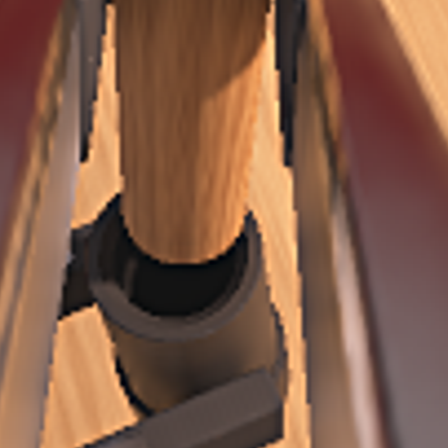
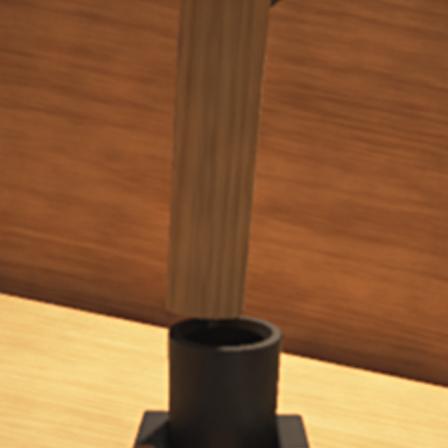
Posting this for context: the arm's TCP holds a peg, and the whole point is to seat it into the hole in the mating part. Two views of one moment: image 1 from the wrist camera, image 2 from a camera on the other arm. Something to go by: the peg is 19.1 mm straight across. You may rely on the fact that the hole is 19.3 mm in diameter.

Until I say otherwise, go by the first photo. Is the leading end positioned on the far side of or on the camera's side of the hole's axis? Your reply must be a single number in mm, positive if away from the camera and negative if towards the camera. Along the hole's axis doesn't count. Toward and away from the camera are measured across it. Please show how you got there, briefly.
The first photo: leading end at [184, 205], hole at [173, 253]
The second photo: leading end at [204, 310], hole at [224, 330]
Let g be the gap along the axis, d the offset away from the first photo's camera, and s the offset to the right in the first photo
s ≈ 3.5 mm
In the first photo it looks 6.5 mm out along the axis: 0.37 g + 0.93 d - 0.02 s = 6.5
In the second photo it looks 4.9 mm out along the axis: 0.95 g + 0.05 d + 0.31 s = 4.9
Solving: g = 3.7 mm, d = 5.6 mm
Final answer: 5.6

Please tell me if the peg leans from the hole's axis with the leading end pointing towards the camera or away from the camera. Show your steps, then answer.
Leading end at [184, 205]
50 mm back along its center line: [189, 55]
If it were straight, that would be at [146, 53]
The difference has a component of 12.3 px towards the camera
At about 6.82 px/mm, that's 12.3 / 6.82 = 1.8 mm
Its tail end leans asin(1.8 / 50) = 2° that way, so its leading end points away from the camera
Final answer: away

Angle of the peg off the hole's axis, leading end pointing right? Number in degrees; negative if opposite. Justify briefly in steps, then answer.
Leading end at [184, 205]
50 mm back along its center line: [189, 55]
If it were straight, that would be at [146, 53]
The difference has a component of 40.8 px right
At about 7.83 px/mm, that's 40.8 / 7.83 = 5.2 mm
Its tail end leans asin(5.2 / 50) = 6° that way, so its leading end points left
Final answer: -6
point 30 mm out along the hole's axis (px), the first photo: [151, 174]
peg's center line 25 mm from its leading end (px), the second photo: [211, 202]
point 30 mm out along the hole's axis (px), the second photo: [228, 200]
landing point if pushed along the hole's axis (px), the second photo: [204, 324]
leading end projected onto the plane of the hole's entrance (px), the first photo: [186, 214]

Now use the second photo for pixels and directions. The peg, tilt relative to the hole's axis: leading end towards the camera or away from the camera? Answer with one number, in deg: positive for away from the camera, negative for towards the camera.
-6
